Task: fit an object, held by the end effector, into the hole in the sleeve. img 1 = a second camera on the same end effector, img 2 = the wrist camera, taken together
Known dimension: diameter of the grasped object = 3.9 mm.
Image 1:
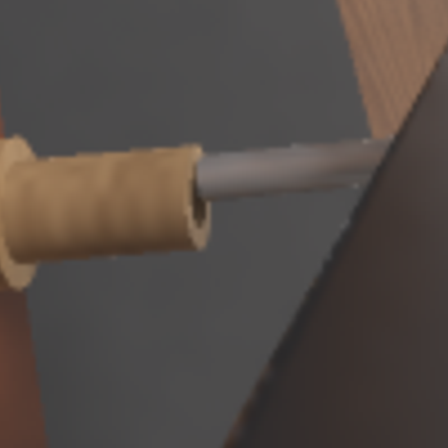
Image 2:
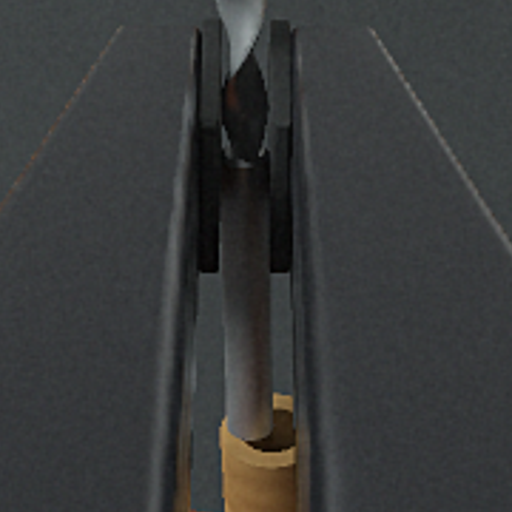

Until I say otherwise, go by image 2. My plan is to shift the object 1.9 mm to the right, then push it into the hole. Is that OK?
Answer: Not yet. Tilt the object's rear end 3° toward the viewer, pivoting on its leading end. Then make that move, and guide it straight in.
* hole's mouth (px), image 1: (198, 197)
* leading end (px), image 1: (197, 178)
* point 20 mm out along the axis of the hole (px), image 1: (430, 177)
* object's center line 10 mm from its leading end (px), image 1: (314, 167)
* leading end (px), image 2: (250, 428)
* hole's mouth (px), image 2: (272, 429)
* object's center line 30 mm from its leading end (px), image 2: (243, 109)
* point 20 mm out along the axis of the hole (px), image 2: (264, 229)
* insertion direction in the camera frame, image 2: [0.04, 0.92, 0.39]
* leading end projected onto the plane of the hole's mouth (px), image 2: (250, 431)
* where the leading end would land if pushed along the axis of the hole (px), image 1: (194, 179)
